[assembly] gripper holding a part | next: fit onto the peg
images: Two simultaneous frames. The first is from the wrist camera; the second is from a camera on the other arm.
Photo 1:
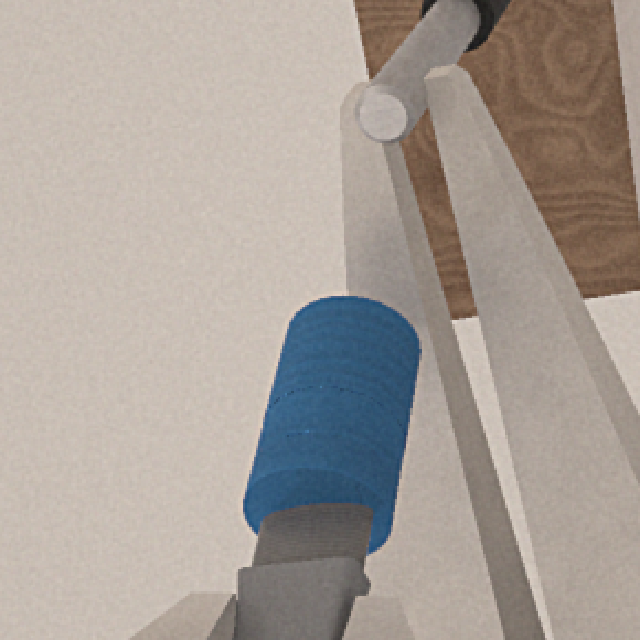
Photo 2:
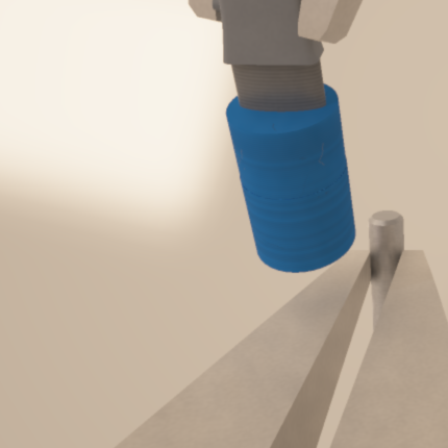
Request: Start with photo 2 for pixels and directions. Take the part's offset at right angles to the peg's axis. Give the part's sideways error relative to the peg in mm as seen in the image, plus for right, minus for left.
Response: -16.8 mm
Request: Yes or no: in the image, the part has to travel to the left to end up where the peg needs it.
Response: No
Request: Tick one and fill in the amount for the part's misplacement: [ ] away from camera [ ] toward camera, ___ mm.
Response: Toward camera, 26.1 mm
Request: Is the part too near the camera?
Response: Yes
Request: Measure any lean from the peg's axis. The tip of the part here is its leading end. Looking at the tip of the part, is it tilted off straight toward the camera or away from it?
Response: Away
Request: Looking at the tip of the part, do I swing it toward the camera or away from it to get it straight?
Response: Toward
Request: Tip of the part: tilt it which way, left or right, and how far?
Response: 3.4° to the left
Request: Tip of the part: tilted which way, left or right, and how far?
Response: 3.4° to the right
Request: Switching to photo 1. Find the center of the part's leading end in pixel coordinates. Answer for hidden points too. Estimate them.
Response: (354, 343)
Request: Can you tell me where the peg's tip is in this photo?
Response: (383, 116)
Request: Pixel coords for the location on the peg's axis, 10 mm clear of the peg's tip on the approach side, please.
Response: (364, 141)
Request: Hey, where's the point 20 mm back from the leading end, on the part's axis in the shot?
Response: (330, 452)
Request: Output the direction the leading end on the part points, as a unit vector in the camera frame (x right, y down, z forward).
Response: [0.08, -0.69, 0.72]
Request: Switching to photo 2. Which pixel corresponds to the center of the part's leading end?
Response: (307, 239)
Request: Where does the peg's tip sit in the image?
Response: (385, 215)
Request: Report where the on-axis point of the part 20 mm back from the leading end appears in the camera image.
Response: (292, 154)
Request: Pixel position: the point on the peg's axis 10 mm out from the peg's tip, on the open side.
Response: (384, 175)
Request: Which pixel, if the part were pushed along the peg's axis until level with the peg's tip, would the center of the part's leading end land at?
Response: (309, 271)
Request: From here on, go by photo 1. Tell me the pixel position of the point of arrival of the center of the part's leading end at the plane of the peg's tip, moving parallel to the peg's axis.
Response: (366, 321)
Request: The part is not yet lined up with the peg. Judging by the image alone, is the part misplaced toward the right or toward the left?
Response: Toward the left
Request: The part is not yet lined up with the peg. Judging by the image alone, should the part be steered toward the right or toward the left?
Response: Toward the right
